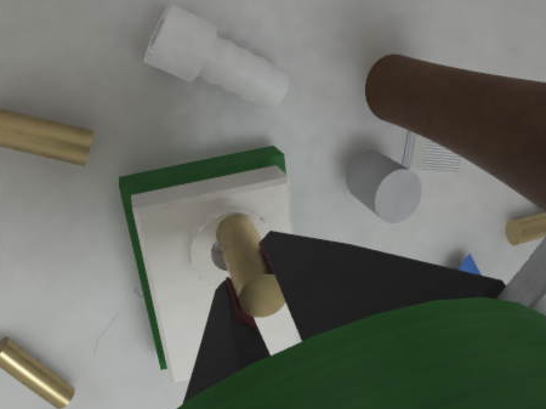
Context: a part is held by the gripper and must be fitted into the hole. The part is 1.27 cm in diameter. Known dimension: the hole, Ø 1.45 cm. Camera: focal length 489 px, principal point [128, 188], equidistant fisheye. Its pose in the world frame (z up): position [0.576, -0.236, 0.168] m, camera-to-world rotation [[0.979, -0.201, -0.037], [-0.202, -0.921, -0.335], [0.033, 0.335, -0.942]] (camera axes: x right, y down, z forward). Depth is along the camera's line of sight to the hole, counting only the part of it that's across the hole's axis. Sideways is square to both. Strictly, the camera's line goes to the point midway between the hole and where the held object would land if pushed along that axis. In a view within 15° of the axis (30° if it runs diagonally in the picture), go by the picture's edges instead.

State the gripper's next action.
Swing the part's back end 2 deg right, pivoting on its leading end. Shift the part 3.6 mm left and 5.9 mm away from the camera. Then guide it straight in.
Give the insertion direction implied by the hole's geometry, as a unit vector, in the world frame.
[0.00, 0.00, -1.00]
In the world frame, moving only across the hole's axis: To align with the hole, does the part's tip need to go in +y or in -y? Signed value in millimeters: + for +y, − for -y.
-6.8
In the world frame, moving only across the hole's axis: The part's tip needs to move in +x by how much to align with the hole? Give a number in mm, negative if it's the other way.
-1.6
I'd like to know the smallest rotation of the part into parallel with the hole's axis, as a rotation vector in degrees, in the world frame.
[1, 3, 0]
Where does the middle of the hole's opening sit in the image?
[232, 251]
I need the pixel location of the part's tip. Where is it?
[235, 232]
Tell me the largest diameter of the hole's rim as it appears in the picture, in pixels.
45 px
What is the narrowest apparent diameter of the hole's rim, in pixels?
38 px
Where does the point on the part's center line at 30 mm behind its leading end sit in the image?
[256, 279]
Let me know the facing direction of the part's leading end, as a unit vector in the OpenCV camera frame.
[0.01, -0.33, 0.95]
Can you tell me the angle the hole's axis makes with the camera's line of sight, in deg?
30 deg
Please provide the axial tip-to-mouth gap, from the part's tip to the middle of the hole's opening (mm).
0.5 mm
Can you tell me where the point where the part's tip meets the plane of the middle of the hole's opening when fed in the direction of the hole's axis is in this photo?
[235, 232]
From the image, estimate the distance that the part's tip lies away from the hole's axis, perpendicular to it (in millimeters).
6.9 mm
